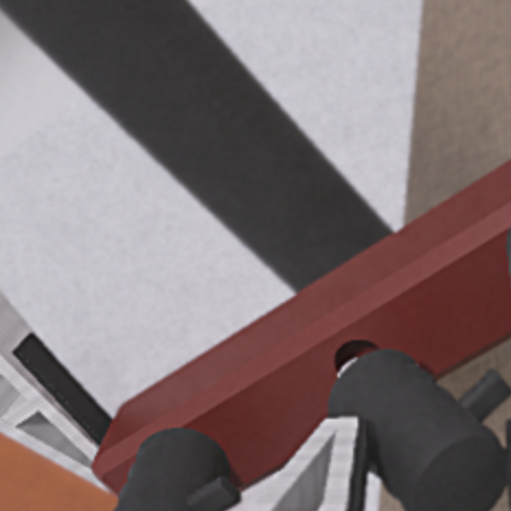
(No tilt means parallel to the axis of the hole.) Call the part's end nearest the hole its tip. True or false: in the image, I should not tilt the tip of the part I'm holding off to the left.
True
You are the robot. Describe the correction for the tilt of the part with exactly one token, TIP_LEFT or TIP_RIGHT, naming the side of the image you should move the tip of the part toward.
TIP_RIGHT
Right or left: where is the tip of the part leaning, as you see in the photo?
left
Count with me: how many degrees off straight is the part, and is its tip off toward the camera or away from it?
5 degrees, away from the camera.
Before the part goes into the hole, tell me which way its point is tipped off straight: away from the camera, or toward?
Away
